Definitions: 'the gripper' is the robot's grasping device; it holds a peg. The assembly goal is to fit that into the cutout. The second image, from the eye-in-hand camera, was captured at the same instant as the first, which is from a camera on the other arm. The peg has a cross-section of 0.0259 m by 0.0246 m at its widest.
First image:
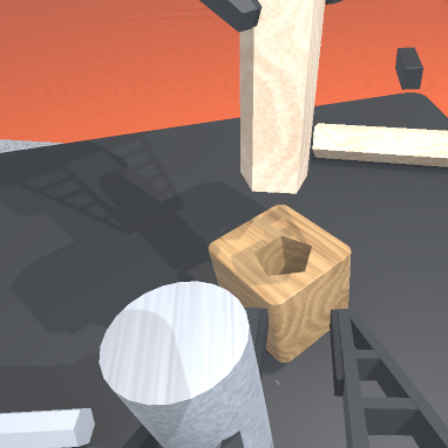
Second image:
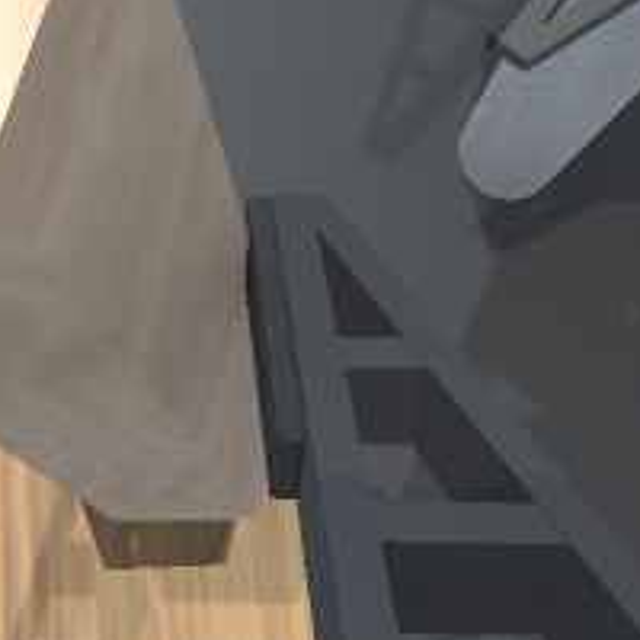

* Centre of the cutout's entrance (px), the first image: (283, 255)
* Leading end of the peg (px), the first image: (274, 178)
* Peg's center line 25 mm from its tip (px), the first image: (277, 111)
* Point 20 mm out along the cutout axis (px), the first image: (279, 222)
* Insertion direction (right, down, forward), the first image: [0.05, 0.67, 0.74]
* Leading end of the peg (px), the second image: (183, 420)
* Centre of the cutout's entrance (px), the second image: (160, 481)
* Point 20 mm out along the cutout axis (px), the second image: (167, 458)
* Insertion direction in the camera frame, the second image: [0.00, 0.40, 0.92]
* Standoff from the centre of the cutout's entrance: 0.042 m
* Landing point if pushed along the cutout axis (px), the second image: (165, 477)
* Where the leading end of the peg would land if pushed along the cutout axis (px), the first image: (283, 257)

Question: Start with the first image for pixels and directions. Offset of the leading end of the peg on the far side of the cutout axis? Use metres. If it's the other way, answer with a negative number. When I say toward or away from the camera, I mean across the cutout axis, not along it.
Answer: -0.001

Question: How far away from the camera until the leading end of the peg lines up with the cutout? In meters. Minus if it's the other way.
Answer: 0.001

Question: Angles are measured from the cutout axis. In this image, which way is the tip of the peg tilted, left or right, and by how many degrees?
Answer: Left, 9 degrees

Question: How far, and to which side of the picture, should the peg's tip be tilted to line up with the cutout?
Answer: 9° to the right

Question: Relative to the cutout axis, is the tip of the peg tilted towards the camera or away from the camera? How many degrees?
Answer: 7° towards

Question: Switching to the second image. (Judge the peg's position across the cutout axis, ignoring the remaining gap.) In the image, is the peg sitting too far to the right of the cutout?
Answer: Yes

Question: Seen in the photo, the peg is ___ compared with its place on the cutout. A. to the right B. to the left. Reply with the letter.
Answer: A
